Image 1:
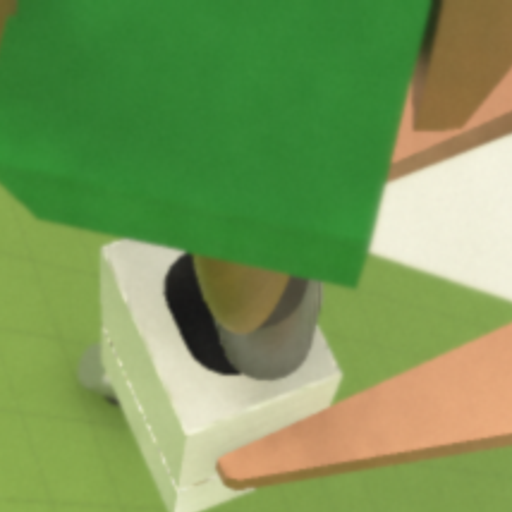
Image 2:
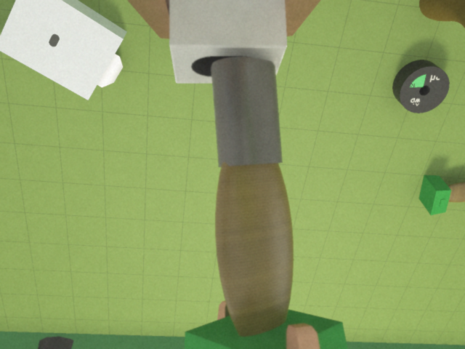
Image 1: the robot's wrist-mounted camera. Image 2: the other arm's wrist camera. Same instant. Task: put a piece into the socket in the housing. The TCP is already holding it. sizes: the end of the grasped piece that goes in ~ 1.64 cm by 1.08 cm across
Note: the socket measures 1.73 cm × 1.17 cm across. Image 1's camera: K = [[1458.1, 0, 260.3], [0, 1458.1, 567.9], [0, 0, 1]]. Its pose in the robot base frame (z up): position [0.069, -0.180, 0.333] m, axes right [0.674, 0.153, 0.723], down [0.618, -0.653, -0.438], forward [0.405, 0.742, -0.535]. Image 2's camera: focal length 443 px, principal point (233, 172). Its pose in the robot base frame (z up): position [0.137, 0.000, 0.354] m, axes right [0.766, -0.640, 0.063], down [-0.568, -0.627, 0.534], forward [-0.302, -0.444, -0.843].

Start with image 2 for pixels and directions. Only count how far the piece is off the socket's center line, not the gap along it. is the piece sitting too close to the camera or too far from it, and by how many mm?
too close to the camera, 4.8 mm
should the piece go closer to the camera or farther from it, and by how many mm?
farther from the camera, 4.8 mm
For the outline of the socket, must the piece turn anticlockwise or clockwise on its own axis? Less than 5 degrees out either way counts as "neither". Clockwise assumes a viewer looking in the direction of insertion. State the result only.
Anticlockwise
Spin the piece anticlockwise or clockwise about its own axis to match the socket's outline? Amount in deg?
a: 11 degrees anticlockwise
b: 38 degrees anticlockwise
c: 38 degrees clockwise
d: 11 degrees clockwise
b
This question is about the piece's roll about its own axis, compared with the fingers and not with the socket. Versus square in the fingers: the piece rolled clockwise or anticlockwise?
Clockwise
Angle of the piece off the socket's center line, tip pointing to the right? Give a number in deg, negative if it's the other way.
-3
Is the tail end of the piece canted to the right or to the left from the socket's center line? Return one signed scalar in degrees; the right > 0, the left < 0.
+3
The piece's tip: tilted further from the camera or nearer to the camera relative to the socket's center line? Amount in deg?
12 degrees nearer
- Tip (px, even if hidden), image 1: (273, 316)
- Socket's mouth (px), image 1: (221, 310)
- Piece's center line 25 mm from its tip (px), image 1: (261, 247)
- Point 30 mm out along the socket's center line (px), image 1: (243, 184)
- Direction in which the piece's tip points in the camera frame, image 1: [0.06, 0.11, 0.99]
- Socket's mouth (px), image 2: (226, 67)
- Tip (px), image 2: (243, 64)
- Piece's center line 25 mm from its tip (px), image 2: (251, 171)
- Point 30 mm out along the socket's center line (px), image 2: (229, 188)
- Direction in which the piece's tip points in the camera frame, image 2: [-0.08, -1.00, 0.00]
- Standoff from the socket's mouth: 0.16 cm
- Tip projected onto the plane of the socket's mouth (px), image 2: (243, 57)
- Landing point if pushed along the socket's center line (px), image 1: (271, 321)
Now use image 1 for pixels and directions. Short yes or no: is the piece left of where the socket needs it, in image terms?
No
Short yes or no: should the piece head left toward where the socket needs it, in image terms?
Yes
